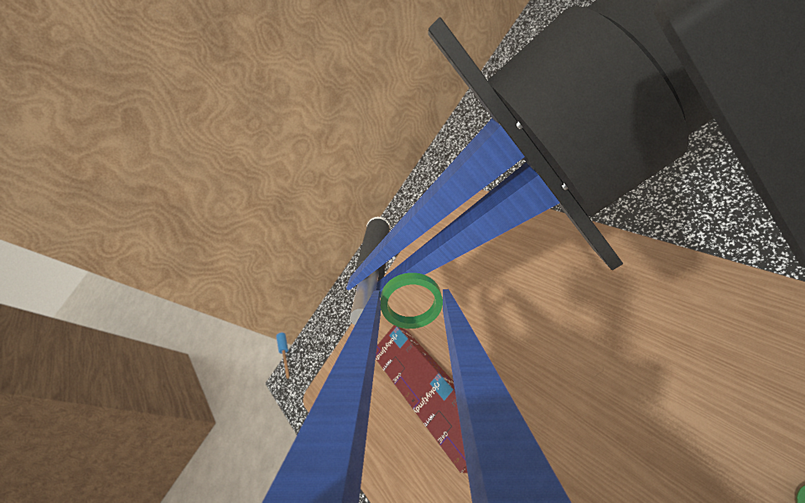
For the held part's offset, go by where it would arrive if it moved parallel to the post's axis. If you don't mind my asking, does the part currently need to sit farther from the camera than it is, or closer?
farther
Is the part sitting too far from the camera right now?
No
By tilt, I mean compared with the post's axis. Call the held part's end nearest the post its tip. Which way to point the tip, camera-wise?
Away from the camera.
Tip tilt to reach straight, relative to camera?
4° away from the camera.
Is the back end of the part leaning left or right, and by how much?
Right, 4°
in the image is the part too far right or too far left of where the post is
too far right
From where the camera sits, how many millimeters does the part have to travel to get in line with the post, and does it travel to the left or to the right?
21.5 mm, to the left
